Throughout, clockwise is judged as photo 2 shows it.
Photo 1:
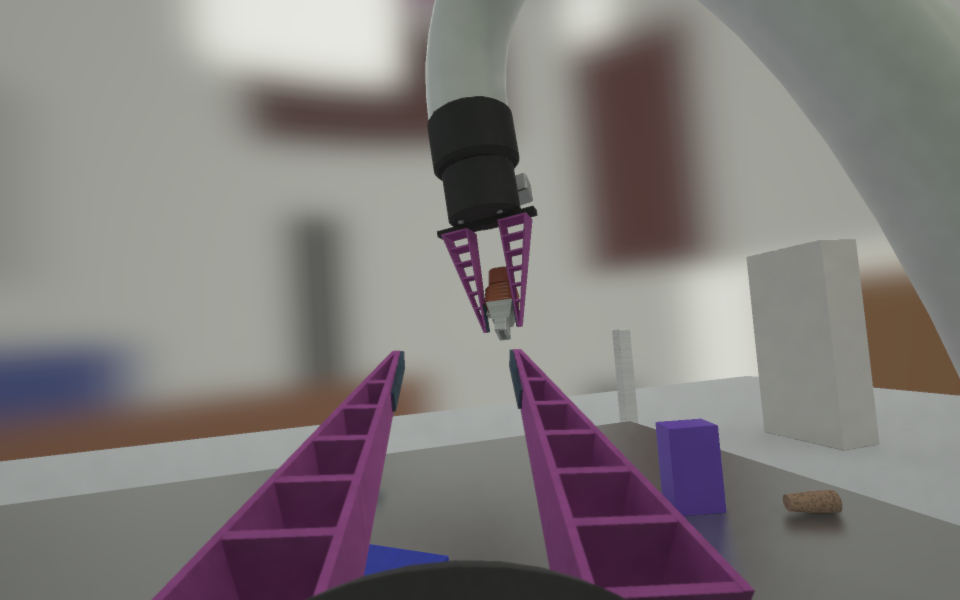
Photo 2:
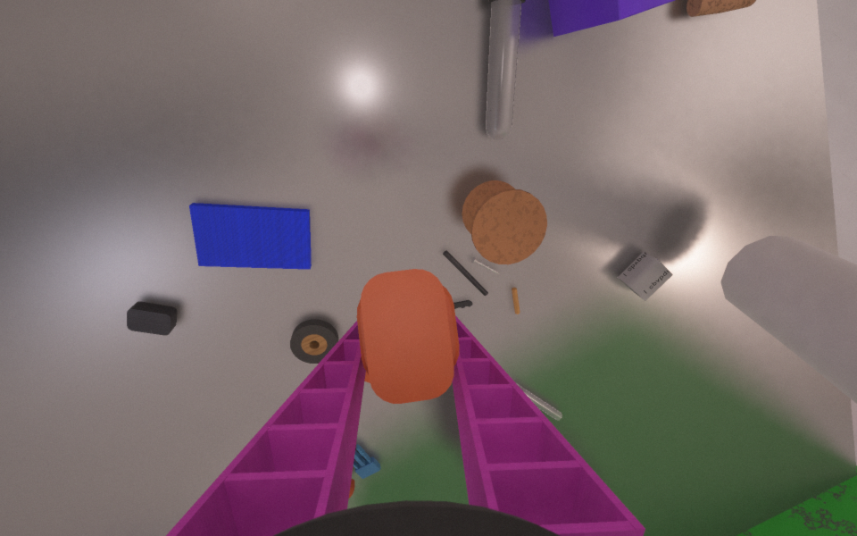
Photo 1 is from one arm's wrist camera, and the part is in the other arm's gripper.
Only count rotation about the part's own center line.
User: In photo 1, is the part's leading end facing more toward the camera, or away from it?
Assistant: Toward

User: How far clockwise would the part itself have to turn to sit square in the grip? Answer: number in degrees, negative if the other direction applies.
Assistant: +6
